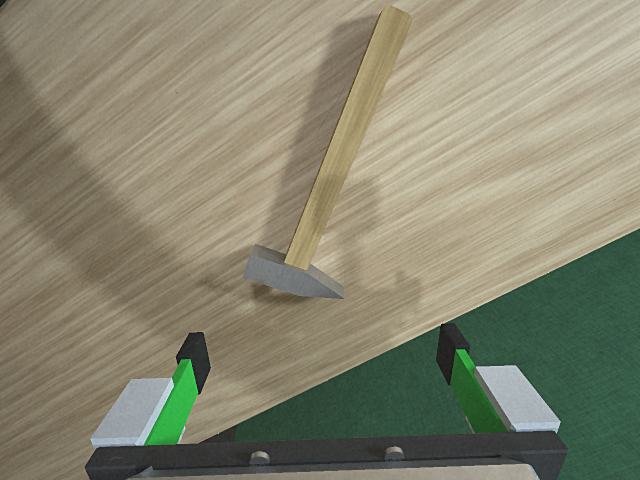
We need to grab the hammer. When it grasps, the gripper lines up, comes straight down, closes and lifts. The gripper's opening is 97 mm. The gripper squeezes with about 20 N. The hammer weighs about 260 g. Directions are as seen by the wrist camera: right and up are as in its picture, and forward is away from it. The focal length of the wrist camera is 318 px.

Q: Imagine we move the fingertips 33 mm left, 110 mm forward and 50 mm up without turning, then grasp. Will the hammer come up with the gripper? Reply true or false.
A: true

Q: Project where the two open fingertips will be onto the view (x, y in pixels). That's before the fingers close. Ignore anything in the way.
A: (215, 235) and (341, 231)

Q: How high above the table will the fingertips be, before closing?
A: 12 mm

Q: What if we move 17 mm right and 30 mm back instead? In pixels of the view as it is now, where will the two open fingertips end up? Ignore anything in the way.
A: (226, 382) and (522, 371)

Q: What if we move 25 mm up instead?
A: (207, 292) and (437, 284)

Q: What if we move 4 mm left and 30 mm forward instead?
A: (221, 330) and (408, 323)

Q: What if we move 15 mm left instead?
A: (173, 350) and (403, 342)
